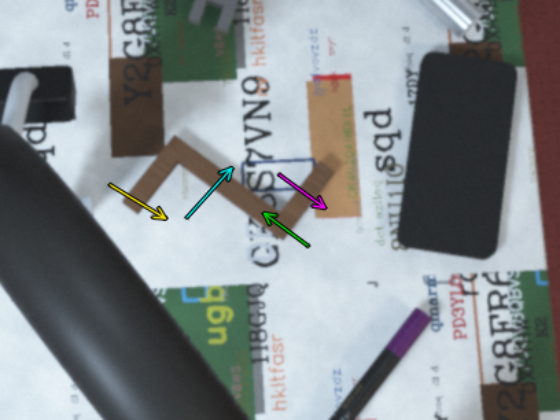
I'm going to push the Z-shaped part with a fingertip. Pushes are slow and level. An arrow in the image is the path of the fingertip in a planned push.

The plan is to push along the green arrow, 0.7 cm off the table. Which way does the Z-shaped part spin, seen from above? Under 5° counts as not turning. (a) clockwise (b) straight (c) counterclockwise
b
